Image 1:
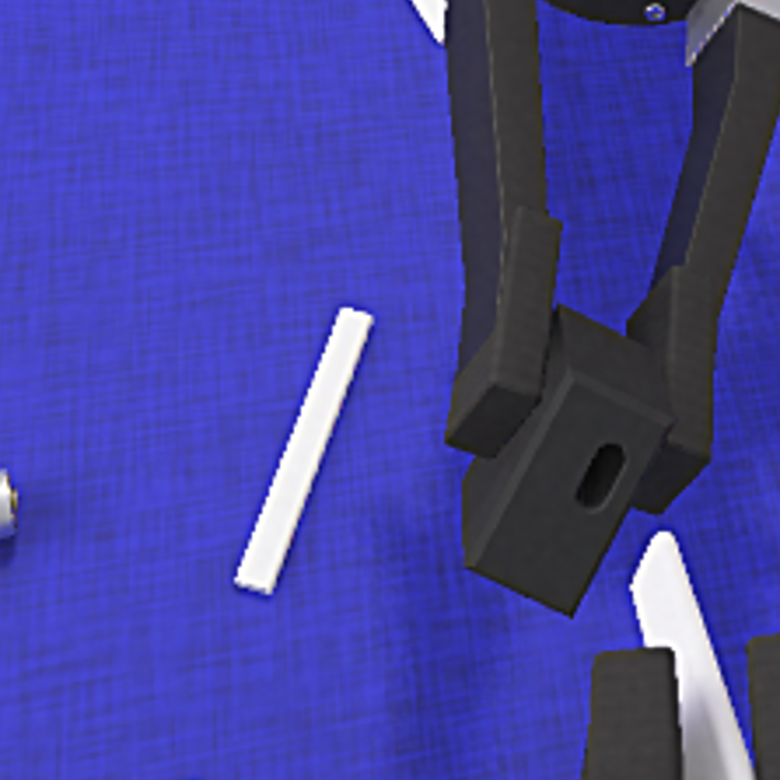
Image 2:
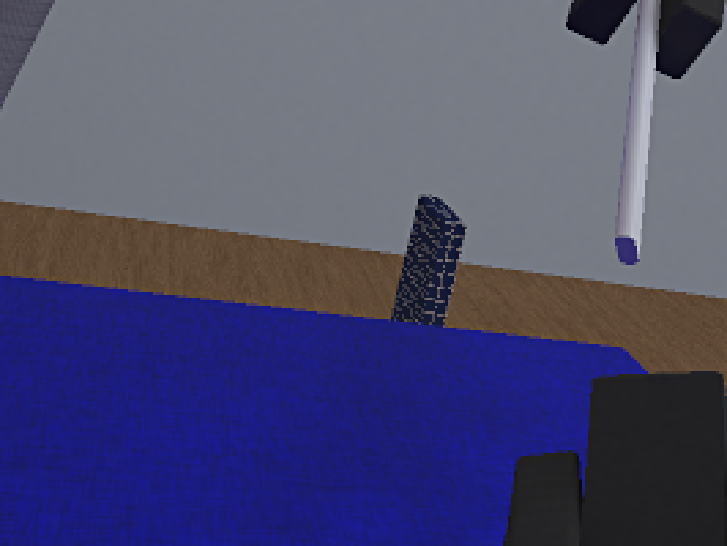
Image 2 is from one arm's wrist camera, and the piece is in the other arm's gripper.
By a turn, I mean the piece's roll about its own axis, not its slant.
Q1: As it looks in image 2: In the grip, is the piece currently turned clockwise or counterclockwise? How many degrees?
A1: counterclockwise, 31.6°
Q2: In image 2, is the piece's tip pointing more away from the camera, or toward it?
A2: toward
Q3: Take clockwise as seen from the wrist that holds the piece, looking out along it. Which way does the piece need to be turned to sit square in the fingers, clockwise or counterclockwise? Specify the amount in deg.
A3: counterclockwise, 31.6°
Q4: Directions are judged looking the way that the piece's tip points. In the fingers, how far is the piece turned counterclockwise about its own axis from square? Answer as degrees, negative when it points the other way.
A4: -31.6
